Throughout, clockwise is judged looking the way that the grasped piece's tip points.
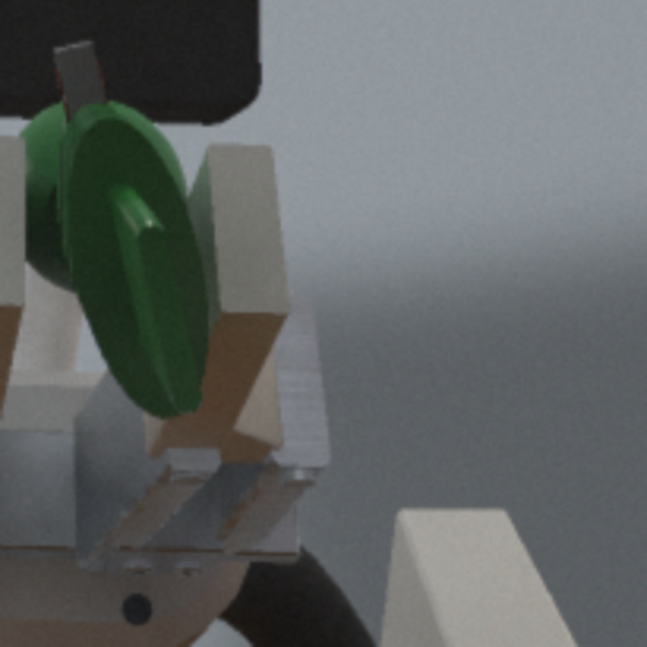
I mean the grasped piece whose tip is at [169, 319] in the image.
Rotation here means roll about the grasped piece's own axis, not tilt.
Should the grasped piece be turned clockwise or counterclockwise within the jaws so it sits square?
Counterclockwise
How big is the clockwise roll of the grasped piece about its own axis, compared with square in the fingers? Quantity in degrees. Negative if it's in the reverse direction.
+15.2
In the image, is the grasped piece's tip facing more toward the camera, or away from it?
Toward
